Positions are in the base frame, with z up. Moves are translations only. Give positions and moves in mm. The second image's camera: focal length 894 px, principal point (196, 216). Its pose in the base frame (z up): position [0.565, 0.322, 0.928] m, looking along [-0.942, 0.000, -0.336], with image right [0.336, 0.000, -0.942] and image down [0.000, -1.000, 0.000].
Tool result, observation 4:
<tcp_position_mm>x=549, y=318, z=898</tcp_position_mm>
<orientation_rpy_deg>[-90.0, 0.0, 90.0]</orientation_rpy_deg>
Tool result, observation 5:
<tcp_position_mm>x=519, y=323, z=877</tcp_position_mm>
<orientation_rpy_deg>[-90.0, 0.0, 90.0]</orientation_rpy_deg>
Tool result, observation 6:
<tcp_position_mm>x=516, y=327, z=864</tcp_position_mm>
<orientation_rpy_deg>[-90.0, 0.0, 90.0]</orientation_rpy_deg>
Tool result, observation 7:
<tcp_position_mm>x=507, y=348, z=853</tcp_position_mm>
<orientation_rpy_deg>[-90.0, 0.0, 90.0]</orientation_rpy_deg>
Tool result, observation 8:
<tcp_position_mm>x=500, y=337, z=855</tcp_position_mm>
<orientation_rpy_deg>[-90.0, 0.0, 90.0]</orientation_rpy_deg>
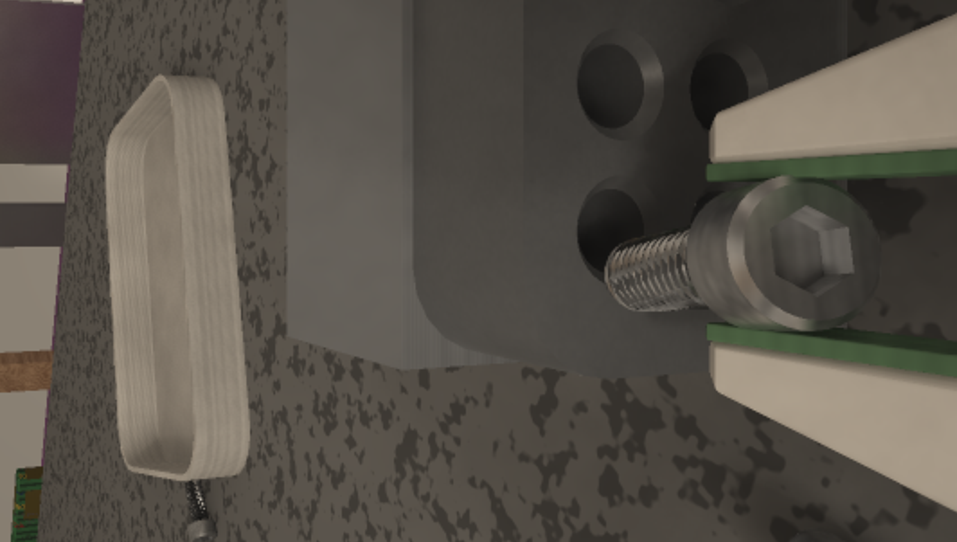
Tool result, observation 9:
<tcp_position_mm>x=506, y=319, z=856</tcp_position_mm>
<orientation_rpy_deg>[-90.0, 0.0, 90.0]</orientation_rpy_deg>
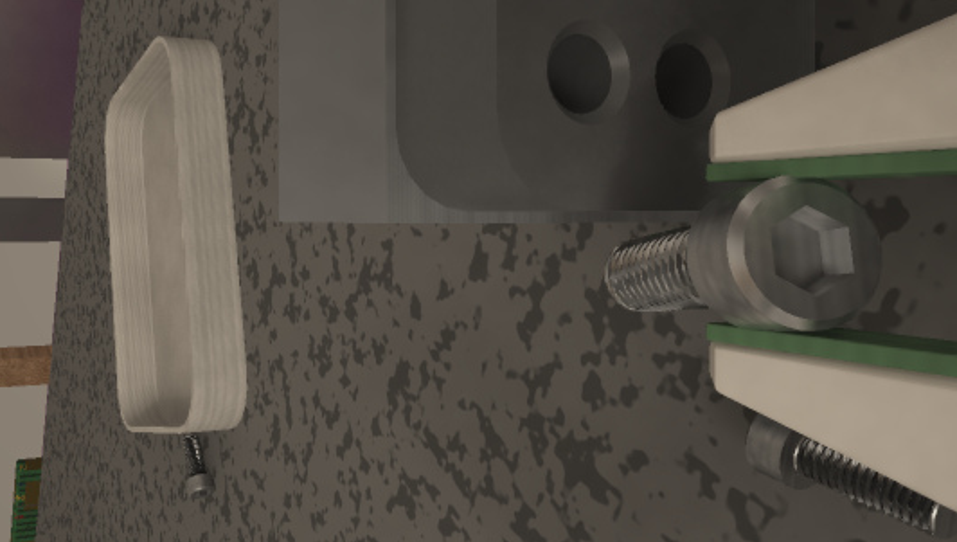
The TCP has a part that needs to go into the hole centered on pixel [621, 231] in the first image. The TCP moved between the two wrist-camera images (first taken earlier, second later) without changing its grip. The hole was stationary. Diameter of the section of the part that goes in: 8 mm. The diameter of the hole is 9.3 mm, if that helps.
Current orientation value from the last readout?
[-90.0, 0.0, 90.0]
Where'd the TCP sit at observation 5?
x=519, y=323, z=877
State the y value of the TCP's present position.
319 mm
